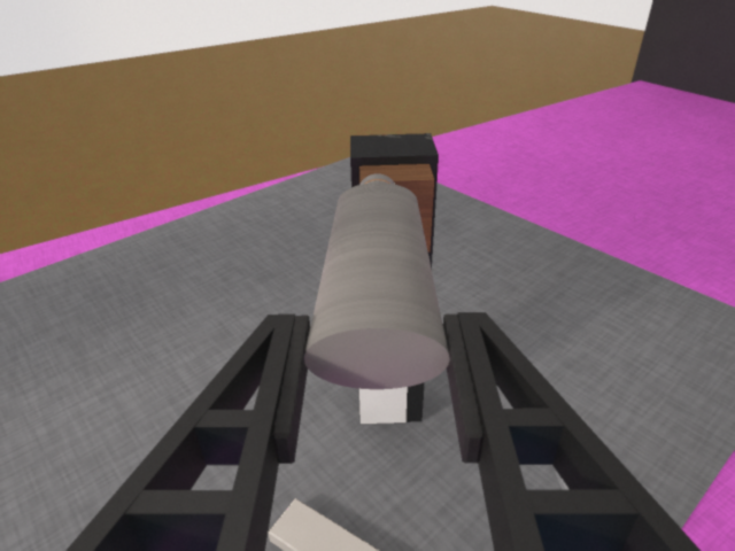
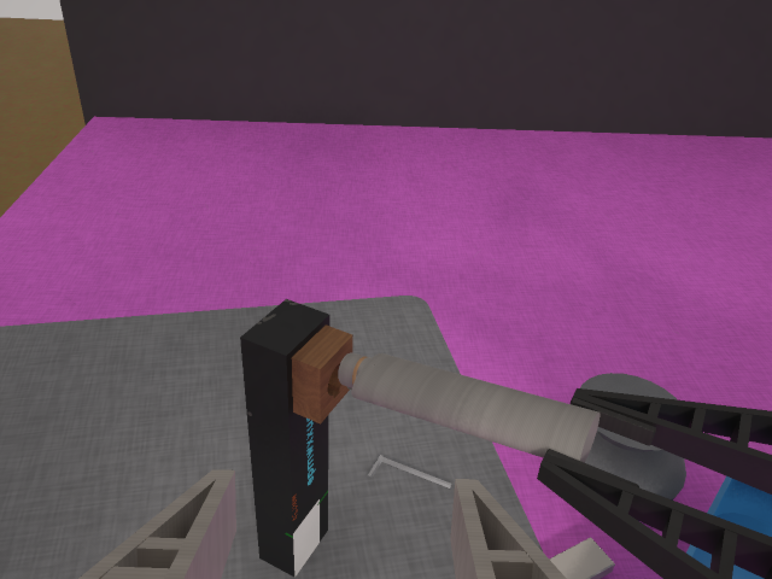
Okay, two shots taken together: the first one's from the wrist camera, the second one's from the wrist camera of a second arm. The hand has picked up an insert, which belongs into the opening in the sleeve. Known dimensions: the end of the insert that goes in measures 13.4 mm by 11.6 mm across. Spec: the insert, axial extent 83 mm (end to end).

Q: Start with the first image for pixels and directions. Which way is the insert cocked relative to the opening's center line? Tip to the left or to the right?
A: Right
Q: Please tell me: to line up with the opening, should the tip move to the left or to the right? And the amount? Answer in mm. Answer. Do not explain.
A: Right, 4.8 mm
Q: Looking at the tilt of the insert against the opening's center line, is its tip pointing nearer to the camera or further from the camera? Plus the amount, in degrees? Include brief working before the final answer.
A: If it were straight, the insert would be seen about 26° from end-on
It's seen about 18° from end-on
Its back end leans 26 - 18 = 8° nearer to the camera, so its tip points further from the camera
So: Further, 8 degrees
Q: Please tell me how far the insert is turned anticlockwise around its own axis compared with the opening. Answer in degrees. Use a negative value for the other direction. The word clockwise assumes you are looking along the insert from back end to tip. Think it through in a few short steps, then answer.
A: Across its tip, its midline runs from (358, 192) to (396, 192)
Matched to the opening, that would run from (358, 192) to (396, 192)
So it's rolled about 0°
So: 0
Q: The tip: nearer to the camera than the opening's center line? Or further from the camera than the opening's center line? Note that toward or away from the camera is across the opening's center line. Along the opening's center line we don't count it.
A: Nearer
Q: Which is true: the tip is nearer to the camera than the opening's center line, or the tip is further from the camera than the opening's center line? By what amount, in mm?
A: Nearer, 13.9 mm
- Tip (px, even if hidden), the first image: (377, 192)
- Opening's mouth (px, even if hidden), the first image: (396, 218)
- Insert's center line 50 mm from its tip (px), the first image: (377, 266)
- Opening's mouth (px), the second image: (336, 379)
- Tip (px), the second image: (347, 368)
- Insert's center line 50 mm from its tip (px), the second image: (482, 408)
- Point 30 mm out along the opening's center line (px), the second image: (410, 408)
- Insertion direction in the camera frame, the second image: [-0.89, -0.30, 0.36]
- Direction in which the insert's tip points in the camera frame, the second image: [-0.86, -0.19, 0.47]
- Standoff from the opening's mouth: 7.7 mm
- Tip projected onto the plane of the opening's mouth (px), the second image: (327, 361)
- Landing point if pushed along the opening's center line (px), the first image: (376, 181)
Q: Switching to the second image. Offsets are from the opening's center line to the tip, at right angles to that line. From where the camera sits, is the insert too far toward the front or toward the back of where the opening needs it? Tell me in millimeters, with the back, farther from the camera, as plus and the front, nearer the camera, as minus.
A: -13.9 mm
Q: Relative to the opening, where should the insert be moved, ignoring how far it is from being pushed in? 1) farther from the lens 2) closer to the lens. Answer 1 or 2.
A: 1
